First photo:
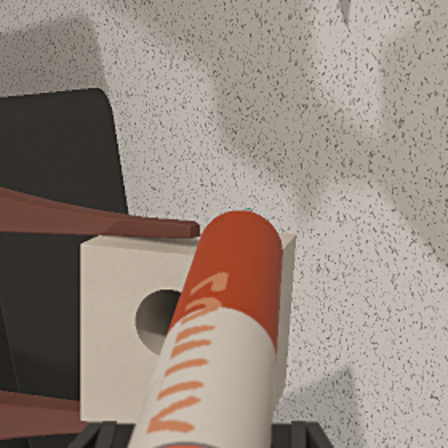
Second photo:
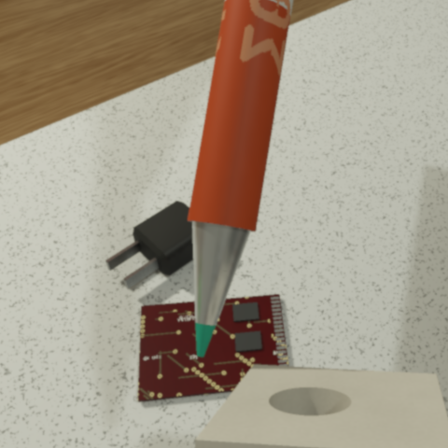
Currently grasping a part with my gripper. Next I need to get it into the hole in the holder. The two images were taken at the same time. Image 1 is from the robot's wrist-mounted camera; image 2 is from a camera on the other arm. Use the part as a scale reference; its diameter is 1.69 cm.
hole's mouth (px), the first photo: (169, 324)
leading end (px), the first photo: (248, 211)
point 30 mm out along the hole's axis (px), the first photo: (133, 357)
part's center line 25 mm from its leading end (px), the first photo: (242, 241)
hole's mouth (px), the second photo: (310, 400)
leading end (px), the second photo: (200, 356)
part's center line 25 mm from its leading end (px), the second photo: (217, 254)
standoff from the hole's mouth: 2.9 mm
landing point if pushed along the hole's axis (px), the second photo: (200, 367)
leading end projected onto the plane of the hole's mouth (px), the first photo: (250, 209)

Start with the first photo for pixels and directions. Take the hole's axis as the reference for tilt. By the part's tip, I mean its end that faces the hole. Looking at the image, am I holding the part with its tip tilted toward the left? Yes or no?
Yes

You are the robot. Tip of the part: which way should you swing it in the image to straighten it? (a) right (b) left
a

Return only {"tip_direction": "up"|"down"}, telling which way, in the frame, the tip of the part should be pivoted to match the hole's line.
{"tip_direction": "down"}

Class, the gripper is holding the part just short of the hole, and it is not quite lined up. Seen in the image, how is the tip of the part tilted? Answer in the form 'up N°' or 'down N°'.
up 7°

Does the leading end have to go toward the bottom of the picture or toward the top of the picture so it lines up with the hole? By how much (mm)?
27.9 mm down

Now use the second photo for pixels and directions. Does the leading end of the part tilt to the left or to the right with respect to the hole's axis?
left

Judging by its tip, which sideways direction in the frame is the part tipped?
Left
